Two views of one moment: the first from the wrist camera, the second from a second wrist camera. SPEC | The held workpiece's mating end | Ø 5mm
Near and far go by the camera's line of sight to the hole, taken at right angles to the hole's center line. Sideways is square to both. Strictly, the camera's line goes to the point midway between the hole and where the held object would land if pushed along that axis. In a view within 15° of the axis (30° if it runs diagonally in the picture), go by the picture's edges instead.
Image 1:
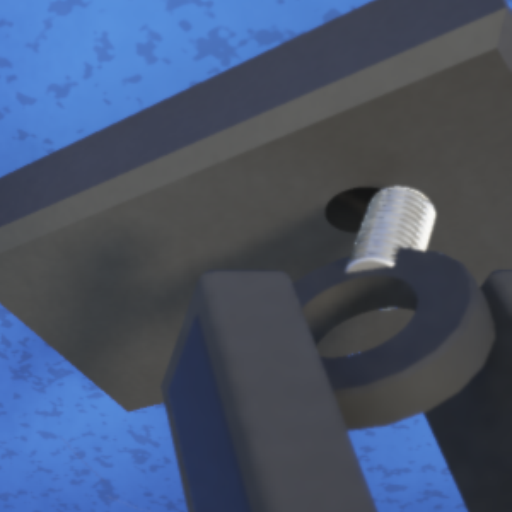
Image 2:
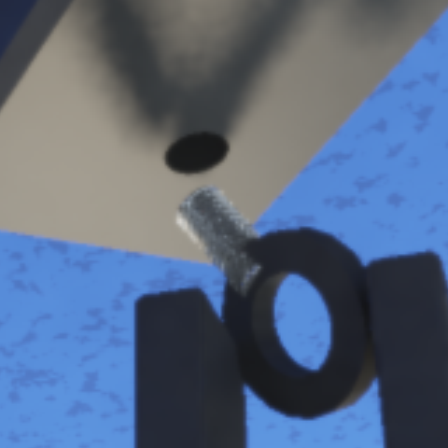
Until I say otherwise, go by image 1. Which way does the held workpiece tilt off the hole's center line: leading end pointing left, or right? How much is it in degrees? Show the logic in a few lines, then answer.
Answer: Leading end at (402, 209)
20 mm back along its center line: (346, 376)
If it were straight, that would be at (462, 434)
The difference has a component of 99.2 px left
At about 16.49 px/mm, that's 99.2 / 16.49 = 6.0 mm
Its rear end leans asin(6.0 / 20) = 17° that way, so its leading end points right
So: 17° right
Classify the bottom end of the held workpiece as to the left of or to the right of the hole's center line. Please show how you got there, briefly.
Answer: Leading end at (402, 209), hole at (361, 210)
Gap along the axis ≈ 2.8 mm
Pushed straight in, it lands at (396, 185)
Its miss has a component of 39.7 px right
Scale that way ≈ 12.65 px/mm
Offset = 39.7 / 12.65 = 3.1 mm
So: Right
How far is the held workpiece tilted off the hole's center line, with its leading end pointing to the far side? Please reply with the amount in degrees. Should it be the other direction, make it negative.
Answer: +16
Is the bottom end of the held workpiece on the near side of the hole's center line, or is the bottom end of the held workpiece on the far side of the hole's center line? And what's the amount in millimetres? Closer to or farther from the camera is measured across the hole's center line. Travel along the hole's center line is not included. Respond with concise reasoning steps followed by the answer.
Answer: Image 1: leading end at (402, 209), hole at (361, 210)
Image 2: leading end at (196, 204), hole at (196, 153)
Let g be the gap along the axis, d the offset away from image 1's camera, and s the offset to the right in image 1
s ≈ 3.1 mm
In image 1 it looks 0.4 mm out along the axis: 0.75 g + 0.66 d - 0.02 s = 0.4
In image 2 it looks 4.5 mm out along the axis: 0.8 g - 0.49 d + 0.34 s = 4.5
Solving: g = 2.8 mm, d = -2.5 mm
So: 2.5 mm to the near side
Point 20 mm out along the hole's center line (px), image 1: (407, 418)
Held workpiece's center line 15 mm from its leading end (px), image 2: (298, 318)
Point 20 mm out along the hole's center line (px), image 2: (247, 342)
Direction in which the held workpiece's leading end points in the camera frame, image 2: [-0.57, -0.62, 0.54]
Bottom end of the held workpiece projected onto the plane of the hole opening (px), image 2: (190, 180)
